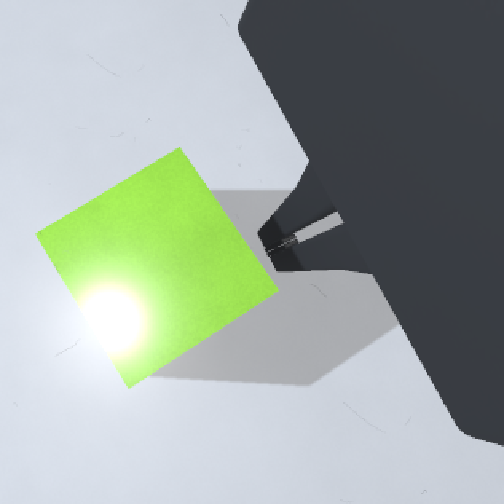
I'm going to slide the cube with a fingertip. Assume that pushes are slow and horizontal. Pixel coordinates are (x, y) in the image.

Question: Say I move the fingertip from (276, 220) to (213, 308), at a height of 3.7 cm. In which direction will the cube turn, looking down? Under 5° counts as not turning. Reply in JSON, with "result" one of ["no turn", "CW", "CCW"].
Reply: {"result": "CW"}
